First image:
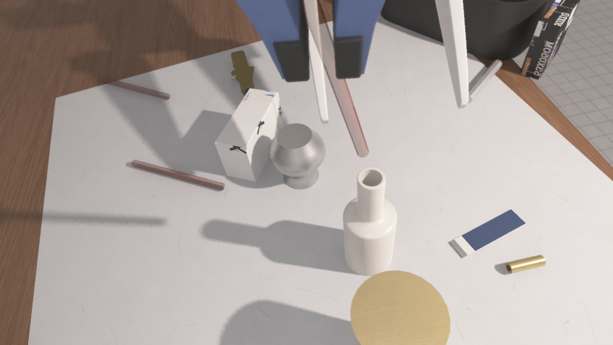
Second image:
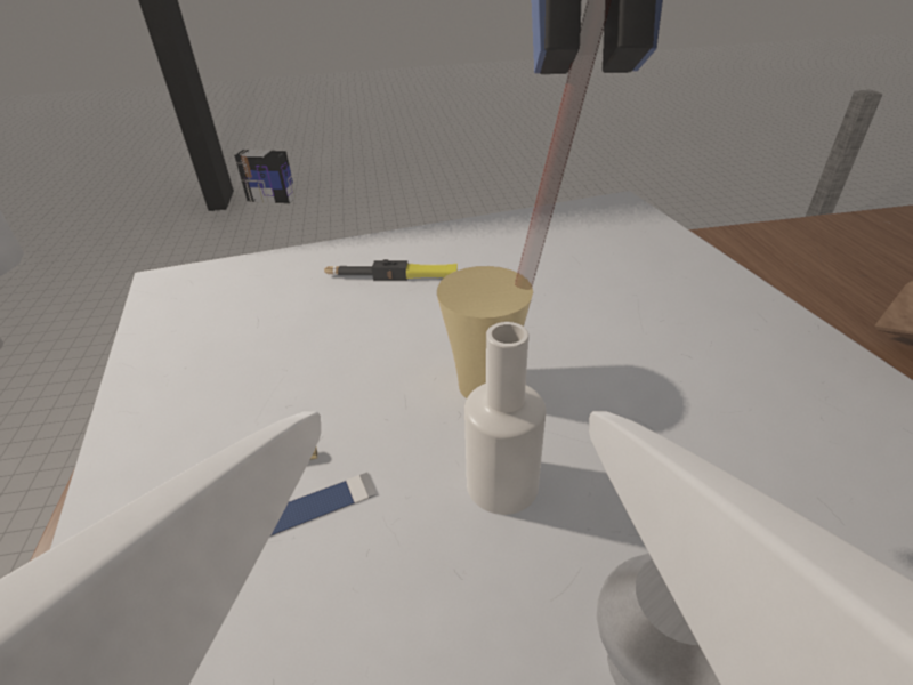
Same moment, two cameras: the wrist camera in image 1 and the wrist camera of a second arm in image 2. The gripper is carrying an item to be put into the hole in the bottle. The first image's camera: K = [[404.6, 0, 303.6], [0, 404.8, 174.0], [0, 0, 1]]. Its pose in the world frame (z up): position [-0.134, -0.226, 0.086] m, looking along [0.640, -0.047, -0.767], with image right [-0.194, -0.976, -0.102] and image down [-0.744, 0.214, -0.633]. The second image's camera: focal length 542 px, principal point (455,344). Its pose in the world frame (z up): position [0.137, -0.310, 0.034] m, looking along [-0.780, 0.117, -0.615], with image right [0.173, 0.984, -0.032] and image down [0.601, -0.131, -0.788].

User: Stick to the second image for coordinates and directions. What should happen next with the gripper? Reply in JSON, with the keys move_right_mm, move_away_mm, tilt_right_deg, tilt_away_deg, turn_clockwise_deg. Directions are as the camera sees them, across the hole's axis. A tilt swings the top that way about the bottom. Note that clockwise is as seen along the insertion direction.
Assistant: {"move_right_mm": -4.5, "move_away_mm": 0.1, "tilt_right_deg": -11, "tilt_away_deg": -10, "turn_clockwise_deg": 0}
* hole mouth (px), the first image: (371,177)
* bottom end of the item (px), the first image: (362,152)
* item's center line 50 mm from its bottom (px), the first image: (338,83)
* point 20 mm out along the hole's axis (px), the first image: (372,151)
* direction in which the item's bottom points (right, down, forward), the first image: [0.31, 0.48, 0.82]
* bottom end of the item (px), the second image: (523,285)
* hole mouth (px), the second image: (507,333)
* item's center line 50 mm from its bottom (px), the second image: (566,122)
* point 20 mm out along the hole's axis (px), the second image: (509,284)
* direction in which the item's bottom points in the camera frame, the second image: [-0.18, 0.86, 0.48]
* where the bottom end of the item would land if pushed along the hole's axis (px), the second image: (520,334)
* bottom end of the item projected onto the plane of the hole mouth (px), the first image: (362,177)
